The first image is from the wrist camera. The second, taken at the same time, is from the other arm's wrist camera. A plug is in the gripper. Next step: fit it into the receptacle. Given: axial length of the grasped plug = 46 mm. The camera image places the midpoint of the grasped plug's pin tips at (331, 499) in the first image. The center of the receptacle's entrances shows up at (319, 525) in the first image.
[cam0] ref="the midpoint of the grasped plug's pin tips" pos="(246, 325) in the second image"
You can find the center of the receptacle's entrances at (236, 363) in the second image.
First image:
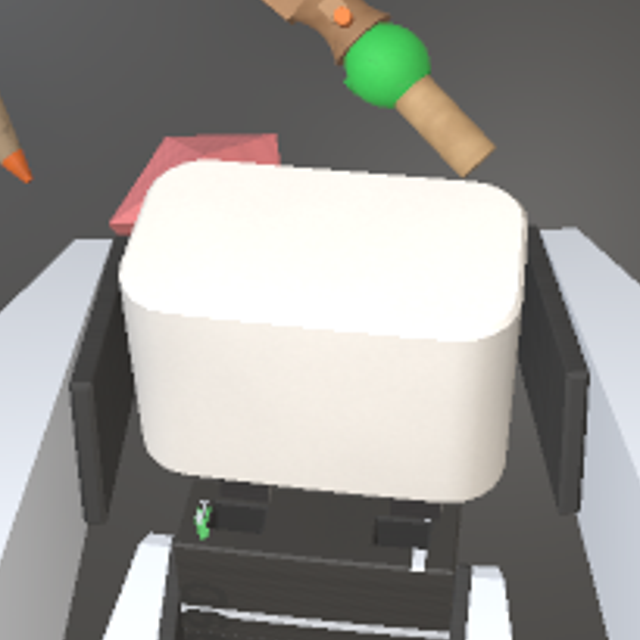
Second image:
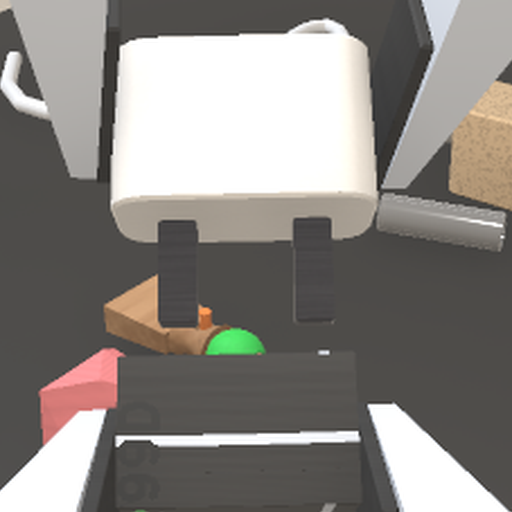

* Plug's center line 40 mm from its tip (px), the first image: (327, 280)
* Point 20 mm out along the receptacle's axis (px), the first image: (317, 418)
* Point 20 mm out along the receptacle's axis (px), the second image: (233, 247)
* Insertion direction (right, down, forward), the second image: [0.01, 0.93, -0.37]
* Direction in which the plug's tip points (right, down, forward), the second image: [0.01, 0.96, -0.28]
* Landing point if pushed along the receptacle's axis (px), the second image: (247, 362)
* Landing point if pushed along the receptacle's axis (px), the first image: (332, 530)
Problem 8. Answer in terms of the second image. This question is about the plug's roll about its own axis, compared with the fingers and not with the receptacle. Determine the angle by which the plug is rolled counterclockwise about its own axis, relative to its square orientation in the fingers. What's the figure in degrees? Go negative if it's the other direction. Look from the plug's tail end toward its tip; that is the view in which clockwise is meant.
-9
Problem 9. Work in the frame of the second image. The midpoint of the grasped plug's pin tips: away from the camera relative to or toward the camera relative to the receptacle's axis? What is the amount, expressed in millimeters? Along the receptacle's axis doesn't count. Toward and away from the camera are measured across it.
Toward, 1 mm
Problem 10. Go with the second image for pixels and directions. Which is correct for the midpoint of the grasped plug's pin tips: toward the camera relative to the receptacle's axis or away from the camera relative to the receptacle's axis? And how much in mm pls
Toward, 1 mm
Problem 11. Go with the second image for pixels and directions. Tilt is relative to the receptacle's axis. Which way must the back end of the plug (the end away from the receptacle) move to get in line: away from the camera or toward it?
Away from the camera
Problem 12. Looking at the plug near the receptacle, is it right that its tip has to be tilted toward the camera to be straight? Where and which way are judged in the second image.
Yes
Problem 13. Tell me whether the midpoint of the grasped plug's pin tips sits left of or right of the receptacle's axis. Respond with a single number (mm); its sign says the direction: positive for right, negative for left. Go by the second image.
2
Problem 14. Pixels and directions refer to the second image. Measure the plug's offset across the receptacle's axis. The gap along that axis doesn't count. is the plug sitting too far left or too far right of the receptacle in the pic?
too far right
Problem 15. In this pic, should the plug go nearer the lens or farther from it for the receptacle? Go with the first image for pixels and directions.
Farther
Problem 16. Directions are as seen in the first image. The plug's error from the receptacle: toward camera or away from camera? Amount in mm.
Toward camera, 1 mm.
